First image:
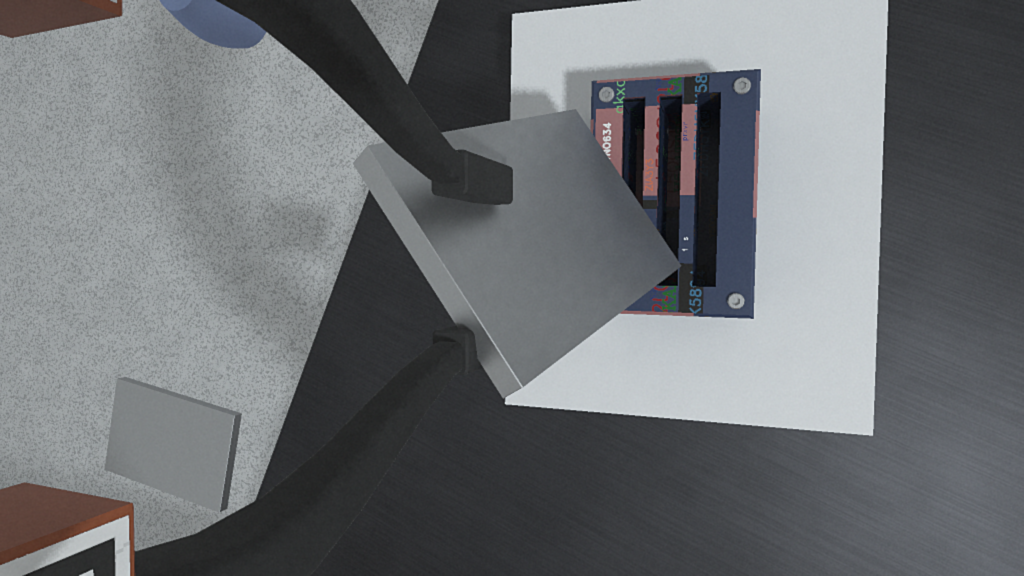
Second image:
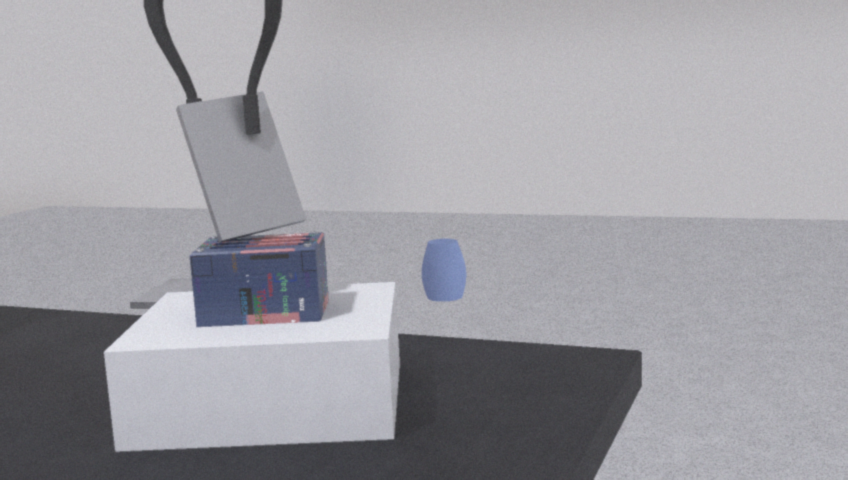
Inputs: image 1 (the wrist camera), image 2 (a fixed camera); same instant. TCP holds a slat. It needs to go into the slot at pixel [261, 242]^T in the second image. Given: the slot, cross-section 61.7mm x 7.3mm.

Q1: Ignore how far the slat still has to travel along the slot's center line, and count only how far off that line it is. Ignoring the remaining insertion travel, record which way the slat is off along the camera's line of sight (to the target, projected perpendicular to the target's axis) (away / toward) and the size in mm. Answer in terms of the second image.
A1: Away, 14.7 mm
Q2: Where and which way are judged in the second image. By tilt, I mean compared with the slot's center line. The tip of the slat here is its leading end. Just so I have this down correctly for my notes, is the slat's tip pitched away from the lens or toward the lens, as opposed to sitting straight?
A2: Toward
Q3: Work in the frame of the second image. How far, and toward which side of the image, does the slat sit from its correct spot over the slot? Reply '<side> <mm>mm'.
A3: right 1.8mm
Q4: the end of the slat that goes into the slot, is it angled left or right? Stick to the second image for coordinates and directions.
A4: right
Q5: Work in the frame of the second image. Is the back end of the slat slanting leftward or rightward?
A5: It slants leftward.
